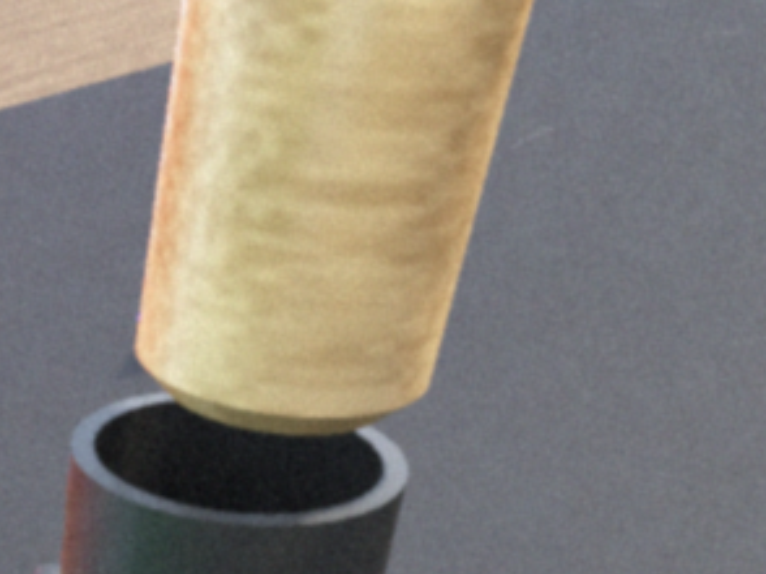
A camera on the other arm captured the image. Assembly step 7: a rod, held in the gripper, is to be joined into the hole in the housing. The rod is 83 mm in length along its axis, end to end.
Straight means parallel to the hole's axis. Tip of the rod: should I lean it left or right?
Right.
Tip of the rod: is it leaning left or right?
Left.
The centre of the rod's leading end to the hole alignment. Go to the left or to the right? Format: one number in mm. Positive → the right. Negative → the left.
-1.9
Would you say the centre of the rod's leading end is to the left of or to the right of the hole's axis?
right
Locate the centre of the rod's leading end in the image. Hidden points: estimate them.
[274, 388]
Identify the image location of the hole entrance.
[236, 451]
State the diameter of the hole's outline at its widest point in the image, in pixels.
292 px
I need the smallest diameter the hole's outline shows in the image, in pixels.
113 px
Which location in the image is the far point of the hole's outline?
[245, 399]
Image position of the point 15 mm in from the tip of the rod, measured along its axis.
[321, 153]
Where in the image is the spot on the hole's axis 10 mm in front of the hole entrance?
[258, 308]
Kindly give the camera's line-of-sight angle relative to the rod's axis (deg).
69°
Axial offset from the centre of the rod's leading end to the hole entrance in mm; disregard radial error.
4.6 mm
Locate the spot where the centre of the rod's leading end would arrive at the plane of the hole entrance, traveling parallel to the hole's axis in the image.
[264, 451]
